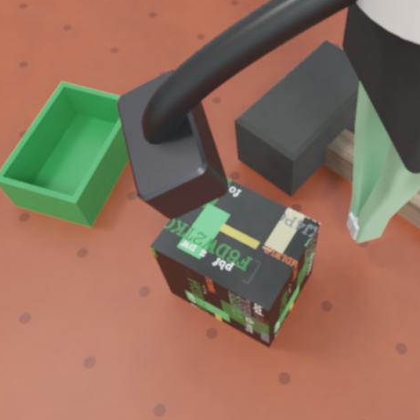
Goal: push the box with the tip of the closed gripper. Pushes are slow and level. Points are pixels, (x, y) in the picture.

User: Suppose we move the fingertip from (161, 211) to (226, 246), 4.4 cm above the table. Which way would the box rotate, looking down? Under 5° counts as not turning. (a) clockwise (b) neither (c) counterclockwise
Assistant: b
